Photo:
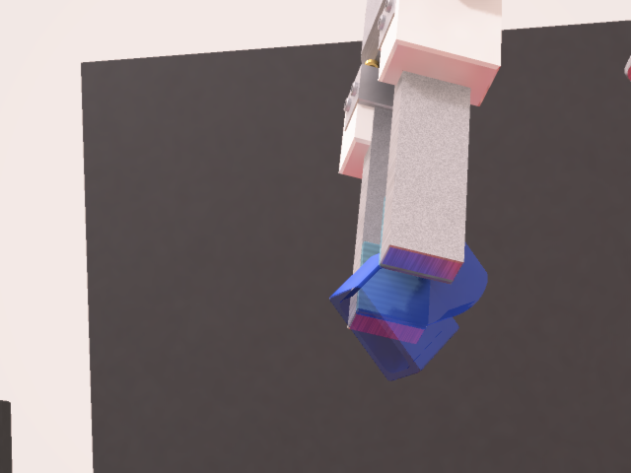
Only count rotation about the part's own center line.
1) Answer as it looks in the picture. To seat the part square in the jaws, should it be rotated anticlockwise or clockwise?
Anticlockwise
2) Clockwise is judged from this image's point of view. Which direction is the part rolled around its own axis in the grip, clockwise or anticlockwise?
Clockwise
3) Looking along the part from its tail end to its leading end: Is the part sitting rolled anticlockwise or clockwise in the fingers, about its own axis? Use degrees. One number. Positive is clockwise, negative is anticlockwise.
-26
